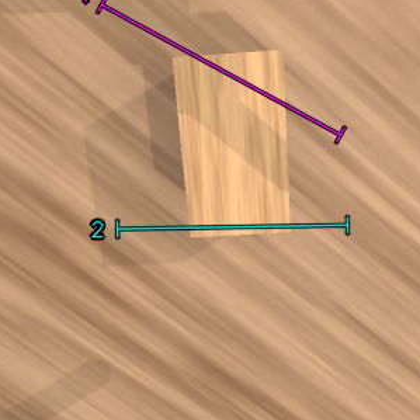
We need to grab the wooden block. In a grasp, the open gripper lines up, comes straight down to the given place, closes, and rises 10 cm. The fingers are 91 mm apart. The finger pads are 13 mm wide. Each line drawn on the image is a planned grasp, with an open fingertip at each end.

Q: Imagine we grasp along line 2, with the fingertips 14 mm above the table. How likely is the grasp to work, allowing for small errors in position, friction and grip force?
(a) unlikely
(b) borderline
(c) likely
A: a
